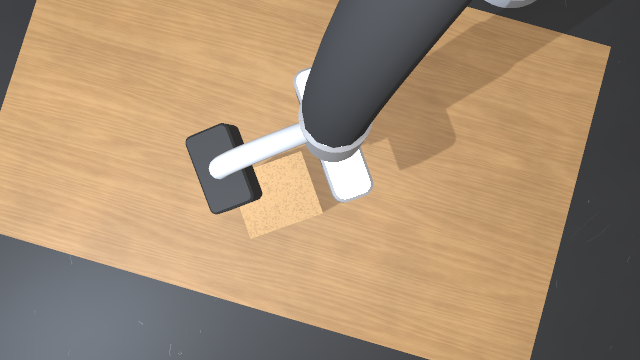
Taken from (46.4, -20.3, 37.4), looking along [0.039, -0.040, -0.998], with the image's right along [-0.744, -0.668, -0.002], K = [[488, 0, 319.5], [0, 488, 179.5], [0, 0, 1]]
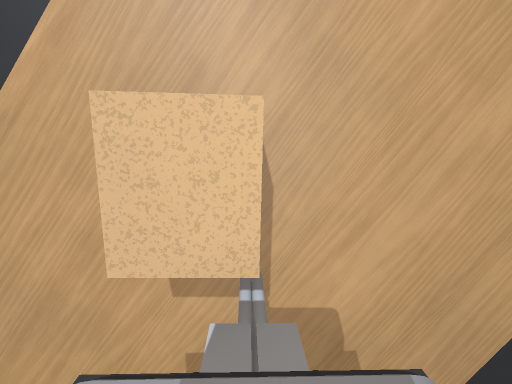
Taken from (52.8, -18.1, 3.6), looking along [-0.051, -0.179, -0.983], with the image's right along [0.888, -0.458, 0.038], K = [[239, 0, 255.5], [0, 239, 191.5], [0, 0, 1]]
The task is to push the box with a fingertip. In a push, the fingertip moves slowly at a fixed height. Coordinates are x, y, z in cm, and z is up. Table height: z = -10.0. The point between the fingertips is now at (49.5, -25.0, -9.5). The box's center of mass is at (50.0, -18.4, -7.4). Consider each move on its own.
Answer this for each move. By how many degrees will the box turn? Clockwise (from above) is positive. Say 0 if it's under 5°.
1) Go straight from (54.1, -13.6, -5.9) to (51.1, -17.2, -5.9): 0
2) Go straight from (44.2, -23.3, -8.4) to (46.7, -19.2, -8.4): 9
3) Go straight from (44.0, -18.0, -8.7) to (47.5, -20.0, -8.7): -25
